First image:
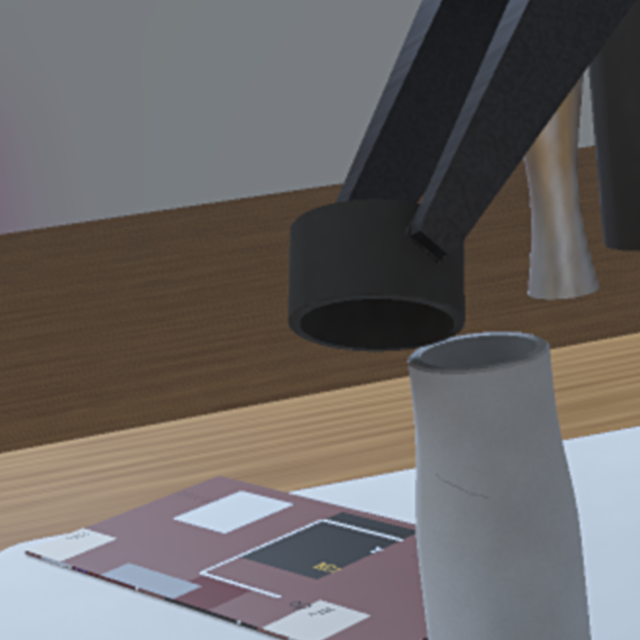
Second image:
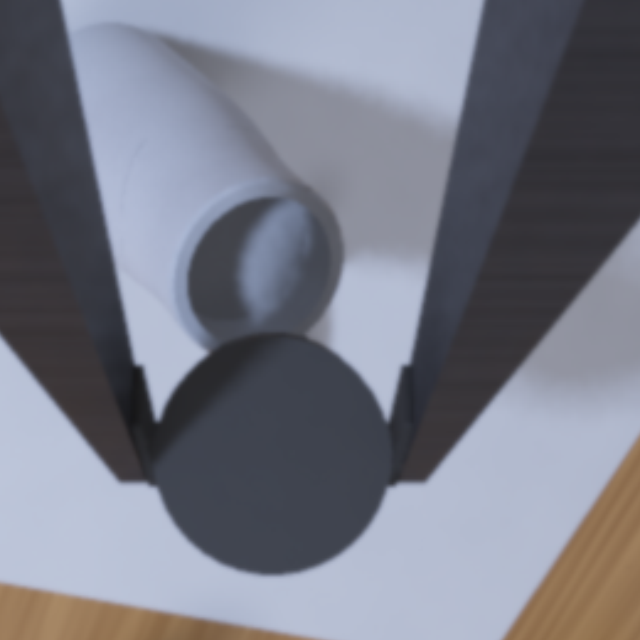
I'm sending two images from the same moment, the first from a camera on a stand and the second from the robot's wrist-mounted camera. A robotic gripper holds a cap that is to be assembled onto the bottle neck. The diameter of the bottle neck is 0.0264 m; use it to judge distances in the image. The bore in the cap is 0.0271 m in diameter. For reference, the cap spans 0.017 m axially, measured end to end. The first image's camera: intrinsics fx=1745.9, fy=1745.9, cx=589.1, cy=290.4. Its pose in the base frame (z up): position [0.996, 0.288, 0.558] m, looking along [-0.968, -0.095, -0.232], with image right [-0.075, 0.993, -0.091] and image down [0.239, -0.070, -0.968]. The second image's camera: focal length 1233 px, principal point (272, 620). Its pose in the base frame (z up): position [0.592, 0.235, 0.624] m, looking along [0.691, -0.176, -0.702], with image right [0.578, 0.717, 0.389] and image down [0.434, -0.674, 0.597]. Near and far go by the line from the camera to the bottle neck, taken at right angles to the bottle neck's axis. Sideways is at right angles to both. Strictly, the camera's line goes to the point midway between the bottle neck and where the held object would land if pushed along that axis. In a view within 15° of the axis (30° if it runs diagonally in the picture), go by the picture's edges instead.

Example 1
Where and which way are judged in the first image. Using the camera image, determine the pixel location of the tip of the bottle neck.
(478, 350)

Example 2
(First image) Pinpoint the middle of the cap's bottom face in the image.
(377, 324)

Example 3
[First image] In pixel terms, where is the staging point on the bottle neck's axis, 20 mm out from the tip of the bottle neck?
(466, 245)

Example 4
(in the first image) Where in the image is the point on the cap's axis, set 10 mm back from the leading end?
(377, 271)

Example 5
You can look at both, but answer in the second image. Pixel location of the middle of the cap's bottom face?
(272, 442)

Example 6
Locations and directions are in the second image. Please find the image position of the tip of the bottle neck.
(260, 274)

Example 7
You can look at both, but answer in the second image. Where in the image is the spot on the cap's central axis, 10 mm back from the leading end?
(272, 451)

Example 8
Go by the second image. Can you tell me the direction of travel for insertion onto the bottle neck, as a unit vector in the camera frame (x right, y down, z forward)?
[-0.39, -0.60, 0.70]

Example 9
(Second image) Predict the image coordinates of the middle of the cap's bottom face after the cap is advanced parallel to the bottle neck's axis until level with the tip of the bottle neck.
(246, 409)

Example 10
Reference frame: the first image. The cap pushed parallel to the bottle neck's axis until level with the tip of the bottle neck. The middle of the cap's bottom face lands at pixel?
(383, 379)

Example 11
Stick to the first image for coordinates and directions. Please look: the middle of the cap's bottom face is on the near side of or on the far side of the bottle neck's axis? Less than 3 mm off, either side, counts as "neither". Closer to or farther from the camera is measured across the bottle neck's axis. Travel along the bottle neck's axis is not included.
Near side

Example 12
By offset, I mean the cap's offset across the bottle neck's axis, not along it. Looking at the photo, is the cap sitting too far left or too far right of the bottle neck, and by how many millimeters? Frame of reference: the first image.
Too far left, 17.6 mm

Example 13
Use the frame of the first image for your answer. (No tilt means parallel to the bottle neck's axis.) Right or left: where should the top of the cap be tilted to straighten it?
left

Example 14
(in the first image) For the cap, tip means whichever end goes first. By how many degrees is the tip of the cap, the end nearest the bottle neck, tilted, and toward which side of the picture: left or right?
6° to the left

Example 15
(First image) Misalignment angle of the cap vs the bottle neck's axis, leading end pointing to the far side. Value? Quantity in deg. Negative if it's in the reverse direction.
-33

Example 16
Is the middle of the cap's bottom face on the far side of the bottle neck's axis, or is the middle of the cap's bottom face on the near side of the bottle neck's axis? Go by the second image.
Far side

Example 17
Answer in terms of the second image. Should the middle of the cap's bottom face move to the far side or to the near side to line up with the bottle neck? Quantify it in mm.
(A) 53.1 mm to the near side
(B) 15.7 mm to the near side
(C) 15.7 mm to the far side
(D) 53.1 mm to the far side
B

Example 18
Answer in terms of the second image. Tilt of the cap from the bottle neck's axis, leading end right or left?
Right

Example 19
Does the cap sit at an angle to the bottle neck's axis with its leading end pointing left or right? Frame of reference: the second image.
Right
